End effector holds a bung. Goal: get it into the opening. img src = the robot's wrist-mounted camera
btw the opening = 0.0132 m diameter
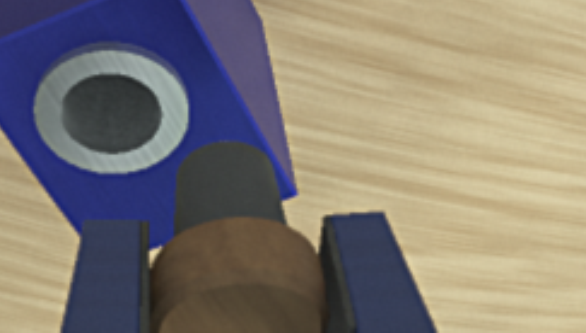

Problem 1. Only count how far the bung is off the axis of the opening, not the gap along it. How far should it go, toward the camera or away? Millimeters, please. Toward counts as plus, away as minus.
-0.6 mm
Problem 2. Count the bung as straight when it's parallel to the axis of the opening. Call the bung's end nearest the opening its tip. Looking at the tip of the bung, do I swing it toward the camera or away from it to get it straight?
Away
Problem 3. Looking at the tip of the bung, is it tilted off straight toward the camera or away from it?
Toward
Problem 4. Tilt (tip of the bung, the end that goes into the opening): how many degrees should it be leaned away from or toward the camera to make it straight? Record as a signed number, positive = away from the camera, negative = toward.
2°
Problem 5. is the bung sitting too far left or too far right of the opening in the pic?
too far right
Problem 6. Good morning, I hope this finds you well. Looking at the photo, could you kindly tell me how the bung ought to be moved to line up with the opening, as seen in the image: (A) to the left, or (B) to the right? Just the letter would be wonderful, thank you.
A
